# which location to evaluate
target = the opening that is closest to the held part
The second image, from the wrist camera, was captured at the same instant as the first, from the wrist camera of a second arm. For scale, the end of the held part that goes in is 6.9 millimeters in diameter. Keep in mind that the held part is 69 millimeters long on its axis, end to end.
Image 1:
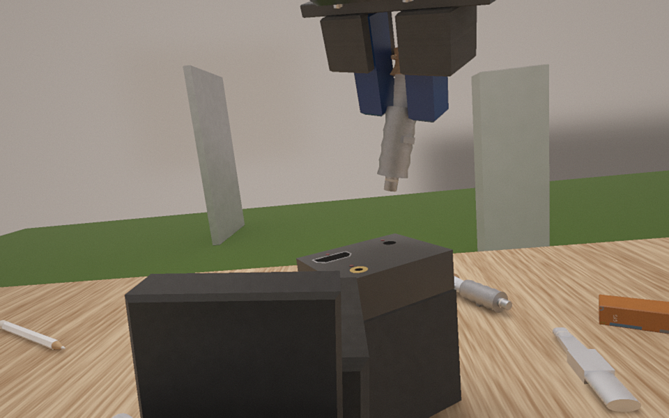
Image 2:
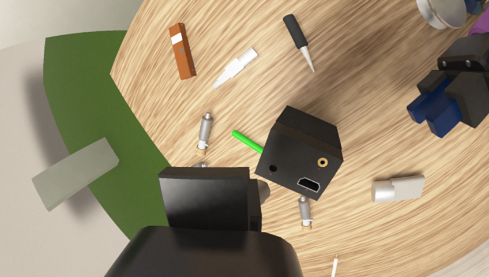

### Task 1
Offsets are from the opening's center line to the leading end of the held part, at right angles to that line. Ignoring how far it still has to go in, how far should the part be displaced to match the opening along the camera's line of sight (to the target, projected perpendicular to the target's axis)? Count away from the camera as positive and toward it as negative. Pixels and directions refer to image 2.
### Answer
+3 mm
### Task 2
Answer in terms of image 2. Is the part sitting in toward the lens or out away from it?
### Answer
in
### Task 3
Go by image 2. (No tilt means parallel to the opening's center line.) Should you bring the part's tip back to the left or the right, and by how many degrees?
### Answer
The left, 11.0°
